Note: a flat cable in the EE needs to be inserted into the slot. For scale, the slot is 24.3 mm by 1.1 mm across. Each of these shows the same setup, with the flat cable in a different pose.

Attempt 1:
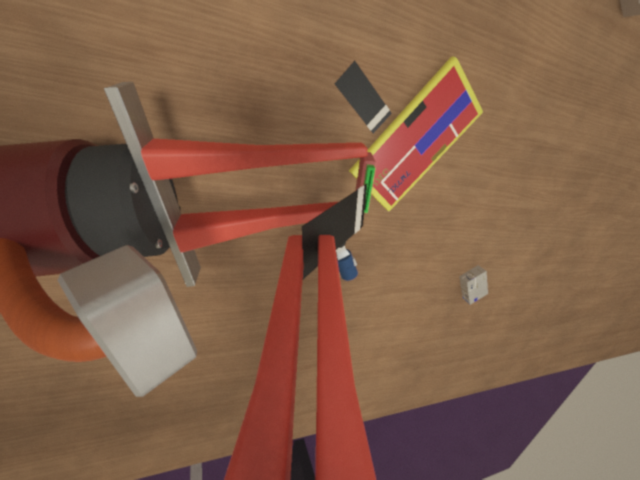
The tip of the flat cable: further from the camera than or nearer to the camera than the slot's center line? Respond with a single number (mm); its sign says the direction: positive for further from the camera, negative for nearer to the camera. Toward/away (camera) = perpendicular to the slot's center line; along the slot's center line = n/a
-1.3
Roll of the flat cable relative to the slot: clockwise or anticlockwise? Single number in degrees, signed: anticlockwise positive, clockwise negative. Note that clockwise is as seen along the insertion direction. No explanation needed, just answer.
+4
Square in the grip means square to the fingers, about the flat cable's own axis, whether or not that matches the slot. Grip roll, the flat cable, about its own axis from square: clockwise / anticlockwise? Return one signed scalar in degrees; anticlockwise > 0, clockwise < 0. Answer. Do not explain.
-1
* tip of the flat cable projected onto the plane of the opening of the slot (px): (361, 191)
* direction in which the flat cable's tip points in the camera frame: [0.52, -0.41, 0.75]

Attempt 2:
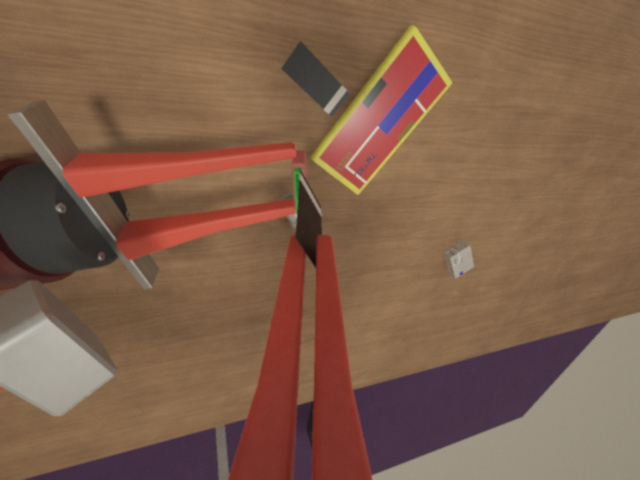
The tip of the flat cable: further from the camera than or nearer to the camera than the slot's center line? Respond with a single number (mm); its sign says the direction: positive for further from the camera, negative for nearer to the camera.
-7.7
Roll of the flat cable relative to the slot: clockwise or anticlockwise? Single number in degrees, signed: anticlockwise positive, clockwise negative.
+25
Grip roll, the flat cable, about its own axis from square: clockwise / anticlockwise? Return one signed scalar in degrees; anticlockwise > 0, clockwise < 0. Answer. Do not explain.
+25
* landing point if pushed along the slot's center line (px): (311, 183)
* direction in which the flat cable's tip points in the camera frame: [-0.02, -0.61, 0.80]

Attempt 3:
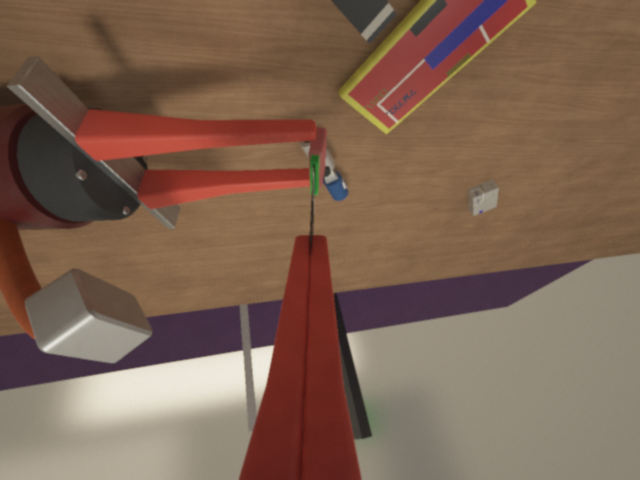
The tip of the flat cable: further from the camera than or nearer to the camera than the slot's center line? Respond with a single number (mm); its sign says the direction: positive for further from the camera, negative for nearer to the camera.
-2.3
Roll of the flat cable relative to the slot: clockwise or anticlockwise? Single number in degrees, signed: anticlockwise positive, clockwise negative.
+3
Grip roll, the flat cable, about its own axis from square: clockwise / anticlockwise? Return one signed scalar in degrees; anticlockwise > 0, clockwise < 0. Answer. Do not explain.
0
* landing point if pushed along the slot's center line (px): (315, 177)
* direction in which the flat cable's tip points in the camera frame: [0.00, -0.65, 0.76]

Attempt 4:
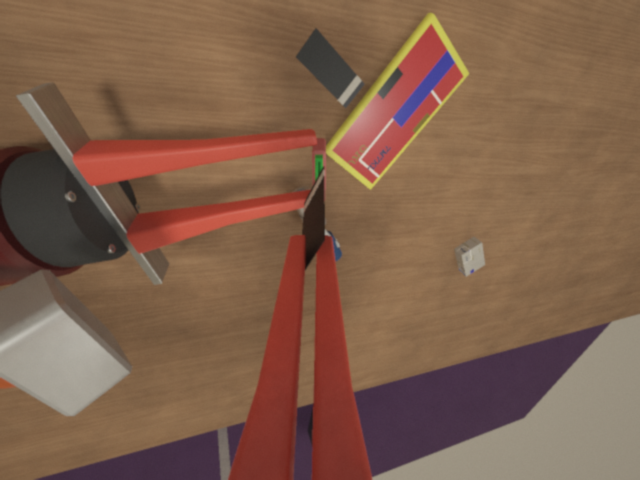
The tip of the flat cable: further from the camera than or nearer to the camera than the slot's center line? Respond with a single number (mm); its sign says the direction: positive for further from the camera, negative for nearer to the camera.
-0.7
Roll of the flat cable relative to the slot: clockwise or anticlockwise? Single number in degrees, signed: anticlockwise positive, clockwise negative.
-26
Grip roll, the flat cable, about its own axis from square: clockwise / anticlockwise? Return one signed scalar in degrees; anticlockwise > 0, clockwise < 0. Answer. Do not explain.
-26
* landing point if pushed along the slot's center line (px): (314, 182)
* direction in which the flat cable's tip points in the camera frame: [0.00, -0.65, 0.76]

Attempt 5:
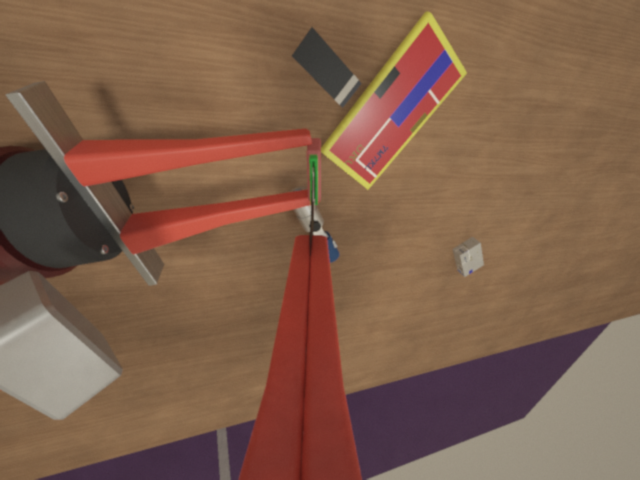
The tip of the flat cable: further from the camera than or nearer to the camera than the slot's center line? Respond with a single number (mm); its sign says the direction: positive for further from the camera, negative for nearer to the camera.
0.0
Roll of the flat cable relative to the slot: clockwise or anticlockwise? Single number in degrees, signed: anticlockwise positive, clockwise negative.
0
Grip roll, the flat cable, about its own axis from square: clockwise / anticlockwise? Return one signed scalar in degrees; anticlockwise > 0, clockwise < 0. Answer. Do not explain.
0
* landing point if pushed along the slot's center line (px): (313, 183)
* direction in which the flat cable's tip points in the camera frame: [0.00, -0.65, 0.76]

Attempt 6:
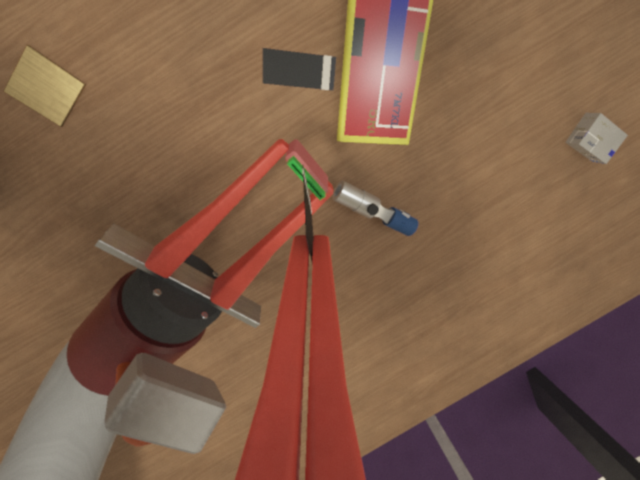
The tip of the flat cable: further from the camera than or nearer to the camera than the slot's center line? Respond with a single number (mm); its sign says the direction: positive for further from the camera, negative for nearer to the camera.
+0.2
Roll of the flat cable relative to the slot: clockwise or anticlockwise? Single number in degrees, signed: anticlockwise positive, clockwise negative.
-29
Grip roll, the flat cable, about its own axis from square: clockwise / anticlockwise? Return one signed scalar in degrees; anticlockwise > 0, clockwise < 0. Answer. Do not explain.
+8
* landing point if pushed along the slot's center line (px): (307, 181)
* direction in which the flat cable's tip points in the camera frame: [-0.06, -0.64, 0.77]

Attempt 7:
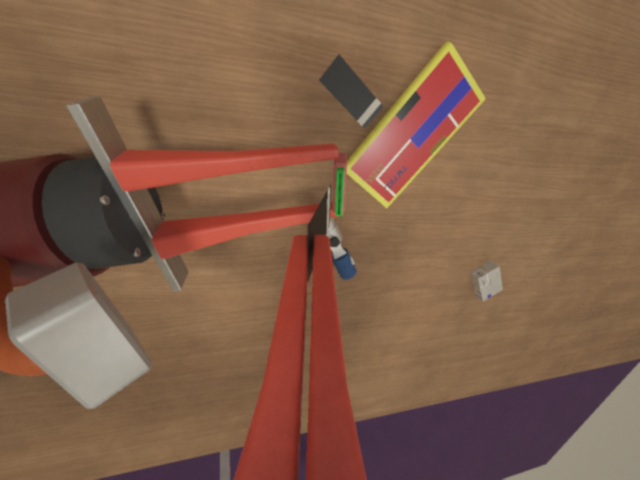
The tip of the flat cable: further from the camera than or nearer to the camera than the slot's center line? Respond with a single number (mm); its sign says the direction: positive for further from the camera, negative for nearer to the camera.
+4.4
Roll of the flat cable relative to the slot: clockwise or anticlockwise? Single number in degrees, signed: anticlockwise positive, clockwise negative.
0
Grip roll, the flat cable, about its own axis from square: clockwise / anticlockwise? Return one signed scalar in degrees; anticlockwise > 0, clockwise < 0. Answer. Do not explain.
-1
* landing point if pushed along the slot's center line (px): (330, 201)
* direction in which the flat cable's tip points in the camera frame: [0.17, -0.41, 0.89]

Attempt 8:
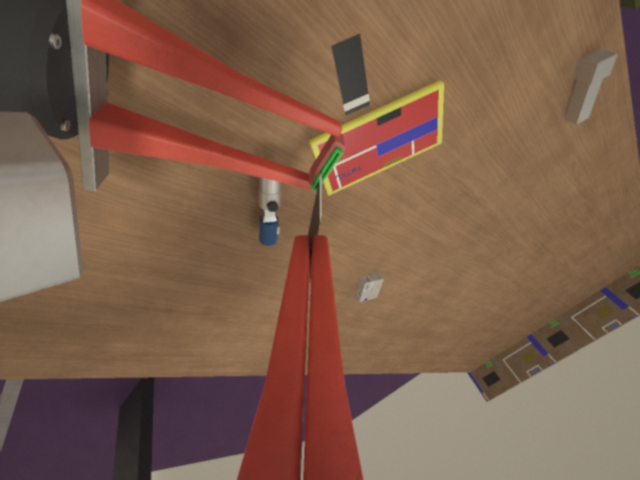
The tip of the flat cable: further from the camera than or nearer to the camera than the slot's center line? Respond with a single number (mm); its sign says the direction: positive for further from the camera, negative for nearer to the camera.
+5.0
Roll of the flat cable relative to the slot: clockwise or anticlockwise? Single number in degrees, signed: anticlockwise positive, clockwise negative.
+30
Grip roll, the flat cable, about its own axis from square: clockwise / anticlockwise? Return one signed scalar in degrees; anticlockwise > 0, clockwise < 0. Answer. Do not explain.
0
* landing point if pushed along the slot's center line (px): (321, 179)
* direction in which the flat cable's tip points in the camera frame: [0.09, -0.57, 0.81]
